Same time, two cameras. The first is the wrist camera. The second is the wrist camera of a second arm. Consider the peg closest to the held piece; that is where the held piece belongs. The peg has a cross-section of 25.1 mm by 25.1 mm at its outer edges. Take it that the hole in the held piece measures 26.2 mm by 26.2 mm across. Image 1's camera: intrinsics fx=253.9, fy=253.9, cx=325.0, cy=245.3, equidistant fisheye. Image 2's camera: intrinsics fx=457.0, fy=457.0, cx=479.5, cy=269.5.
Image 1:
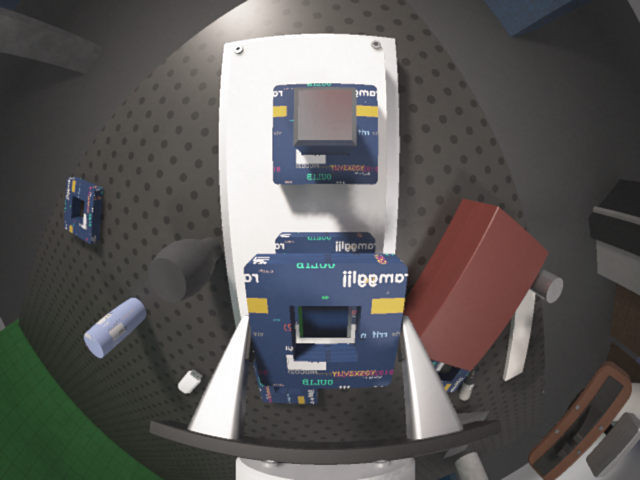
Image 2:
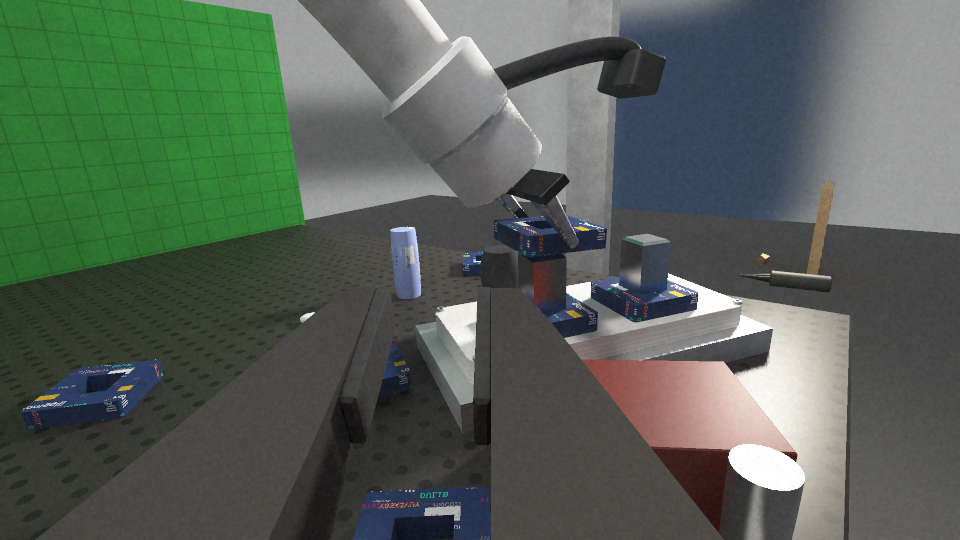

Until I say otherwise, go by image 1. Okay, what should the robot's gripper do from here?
Shift the held piece 4.2 mm to the far side. Then push it straight on.
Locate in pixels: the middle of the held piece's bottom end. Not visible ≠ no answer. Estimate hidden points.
x=325, y=318
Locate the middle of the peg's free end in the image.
x=325, y=318
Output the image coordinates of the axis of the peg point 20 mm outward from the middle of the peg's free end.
x=325, y=345
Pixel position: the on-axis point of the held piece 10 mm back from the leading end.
x=325, y=331
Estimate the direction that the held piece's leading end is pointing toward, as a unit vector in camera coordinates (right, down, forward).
[0.00, -0.24, 0.97]
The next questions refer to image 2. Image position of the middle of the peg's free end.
x=541, y=253
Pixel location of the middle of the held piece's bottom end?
x=547, y=243
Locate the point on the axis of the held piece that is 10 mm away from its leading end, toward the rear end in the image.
x=547, y=228
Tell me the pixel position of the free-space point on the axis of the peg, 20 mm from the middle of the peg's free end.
x=541, y=224
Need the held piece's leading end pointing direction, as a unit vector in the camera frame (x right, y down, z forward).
[0.02, 0.96, 0.29]
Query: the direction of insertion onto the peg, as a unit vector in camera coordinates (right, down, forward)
[0.04, 0.95, 0.30]
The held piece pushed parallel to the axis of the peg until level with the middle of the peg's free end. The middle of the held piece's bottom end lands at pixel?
x=547, y=252
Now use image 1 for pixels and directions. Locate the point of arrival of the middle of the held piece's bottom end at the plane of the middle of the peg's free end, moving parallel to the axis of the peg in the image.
x=325, y=311
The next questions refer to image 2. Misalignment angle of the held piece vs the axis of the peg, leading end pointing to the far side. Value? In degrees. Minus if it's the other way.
-1
